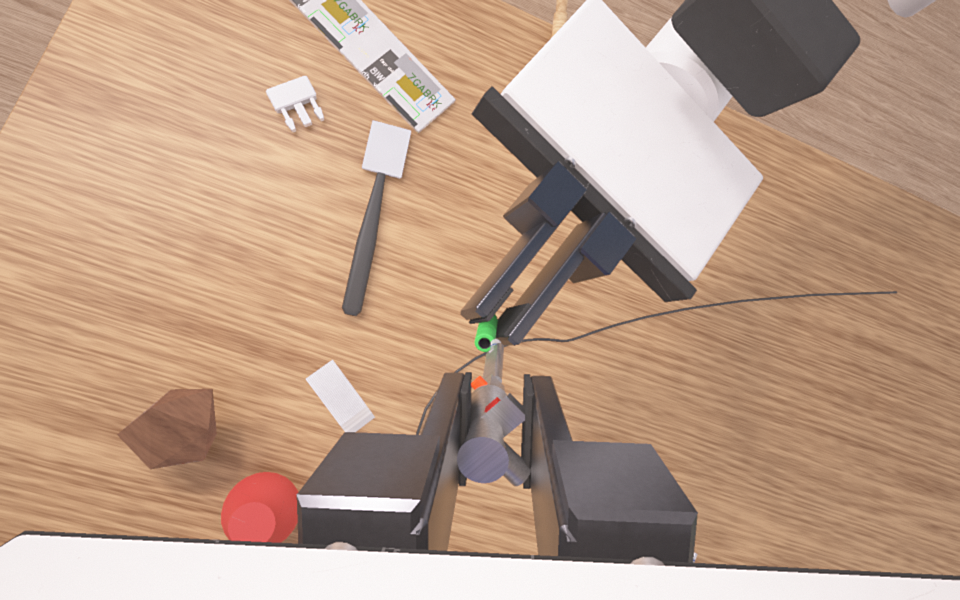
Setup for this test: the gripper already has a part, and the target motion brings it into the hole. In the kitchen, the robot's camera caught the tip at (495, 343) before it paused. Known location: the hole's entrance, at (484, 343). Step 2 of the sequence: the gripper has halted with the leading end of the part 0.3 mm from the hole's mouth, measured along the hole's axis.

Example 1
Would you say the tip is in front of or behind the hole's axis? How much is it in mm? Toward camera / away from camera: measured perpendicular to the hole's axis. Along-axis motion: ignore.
0.6 mm in front
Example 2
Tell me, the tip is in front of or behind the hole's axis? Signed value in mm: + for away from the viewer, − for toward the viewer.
-0.6
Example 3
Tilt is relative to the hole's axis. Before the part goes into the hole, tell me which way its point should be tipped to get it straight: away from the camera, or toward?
Toward
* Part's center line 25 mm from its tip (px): (492, 371)
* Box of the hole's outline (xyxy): [478, 338, 490, 348]
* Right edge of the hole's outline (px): (490, 344)
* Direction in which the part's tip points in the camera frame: [0.07, -0.24, 0.97]
